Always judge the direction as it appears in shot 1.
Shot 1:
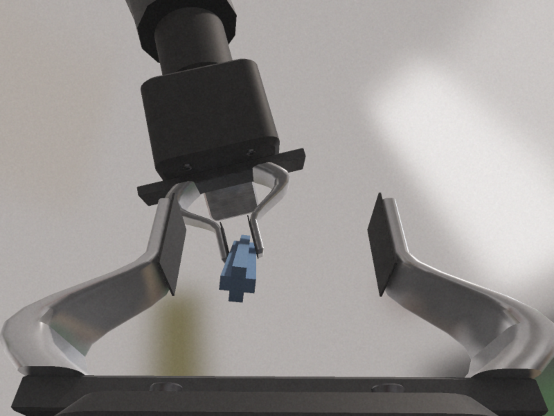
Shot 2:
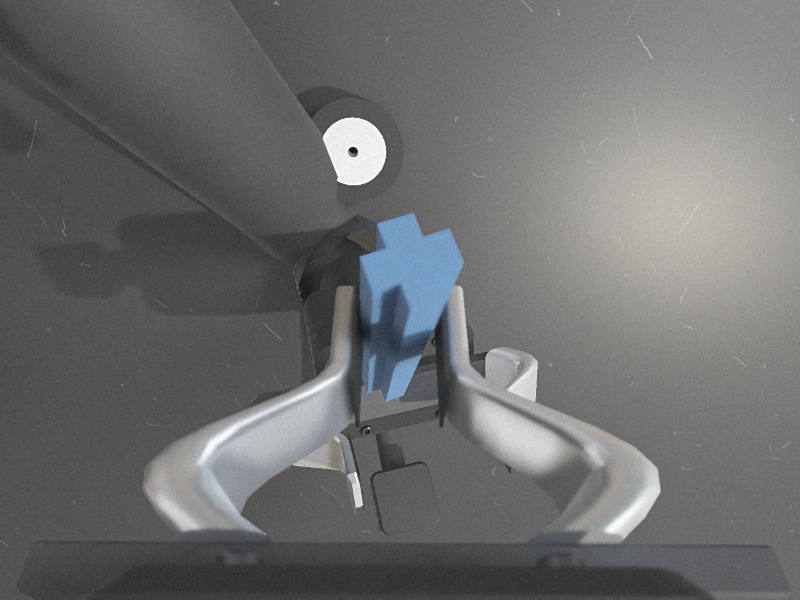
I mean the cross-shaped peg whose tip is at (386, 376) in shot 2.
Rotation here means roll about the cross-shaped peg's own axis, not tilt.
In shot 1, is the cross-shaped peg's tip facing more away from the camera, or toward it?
toward

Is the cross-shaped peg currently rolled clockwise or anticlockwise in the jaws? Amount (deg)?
20° clockwise
